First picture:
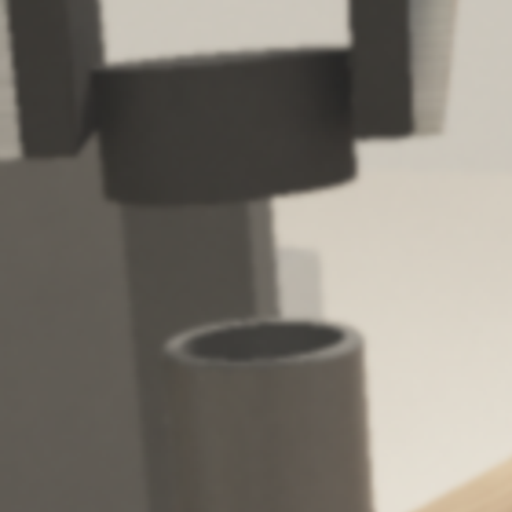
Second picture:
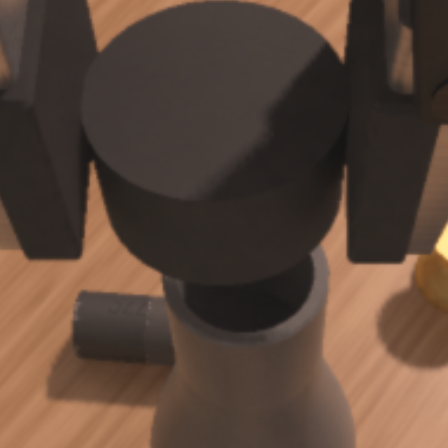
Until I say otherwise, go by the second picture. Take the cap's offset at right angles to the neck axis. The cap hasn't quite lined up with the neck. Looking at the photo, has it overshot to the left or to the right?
It has overshot to the left.
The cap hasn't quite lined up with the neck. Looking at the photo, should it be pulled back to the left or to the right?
It should be pulled back to the right.
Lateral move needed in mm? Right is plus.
2 mm
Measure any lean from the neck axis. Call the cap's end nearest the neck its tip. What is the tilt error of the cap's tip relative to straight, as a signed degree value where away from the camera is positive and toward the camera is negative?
-2.4°
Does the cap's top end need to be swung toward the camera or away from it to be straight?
The top end needs to be swung toward the camera.
